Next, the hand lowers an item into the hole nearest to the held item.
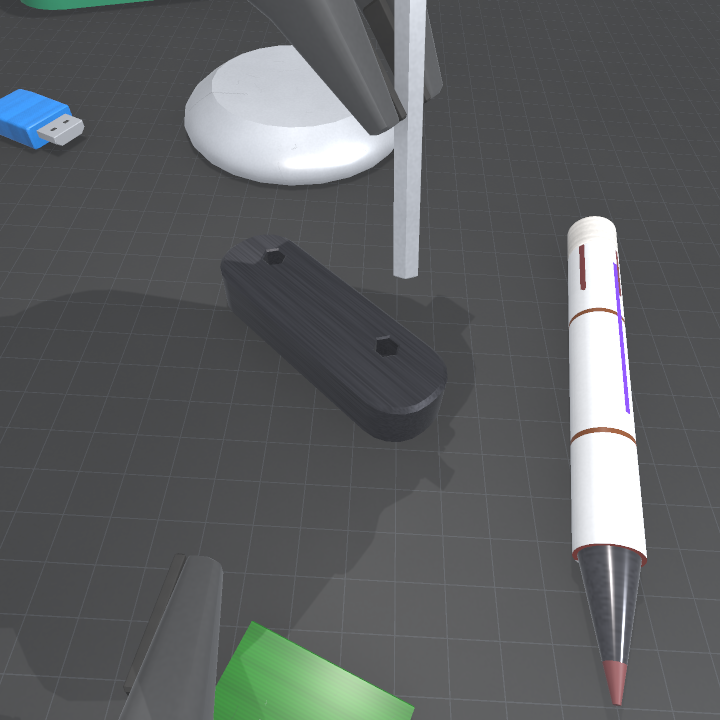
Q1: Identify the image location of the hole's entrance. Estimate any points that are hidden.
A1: [386, 346]

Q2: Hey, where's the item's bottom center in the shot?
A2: [405, 273]

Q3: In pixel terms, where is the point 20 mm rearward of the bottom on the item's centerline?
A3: [407, 180]

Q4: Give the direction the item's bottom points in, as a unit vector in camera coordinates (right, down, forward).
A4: [0.03, 0.83, 0.55]

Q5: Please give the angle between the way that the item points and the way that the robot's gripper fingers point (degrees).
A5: 28.8

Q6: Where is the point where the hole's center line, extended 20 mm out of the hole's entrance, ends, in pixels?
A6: [392, 290]

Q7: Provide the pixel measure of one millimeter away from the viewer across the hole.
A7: 3.0

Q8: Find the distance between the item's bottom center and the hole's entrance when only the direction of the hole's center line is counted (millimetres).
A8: 26.9

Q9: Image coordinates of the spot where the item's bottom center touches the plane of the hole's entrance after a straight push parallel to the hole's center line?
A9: [395, 352]

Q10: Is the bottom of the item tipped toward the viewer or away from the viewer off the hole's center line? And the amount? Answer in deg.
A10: 18.1° toward

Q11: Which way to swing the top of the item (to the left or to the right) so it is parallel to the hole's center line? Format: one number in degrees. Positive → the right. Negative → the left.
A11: 5.9

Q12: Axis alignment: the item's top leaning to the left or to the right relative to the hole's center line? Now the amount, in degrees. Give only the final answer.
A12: 5.9° left

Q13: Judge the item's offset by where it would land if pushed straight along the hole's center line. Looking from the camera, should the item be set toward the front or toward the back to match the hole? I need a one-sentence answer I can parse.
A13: It should be set toward the back.

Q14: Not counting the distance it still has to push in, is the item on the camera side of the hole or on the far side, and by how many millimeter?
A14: On the camera side, 1.5 mm.
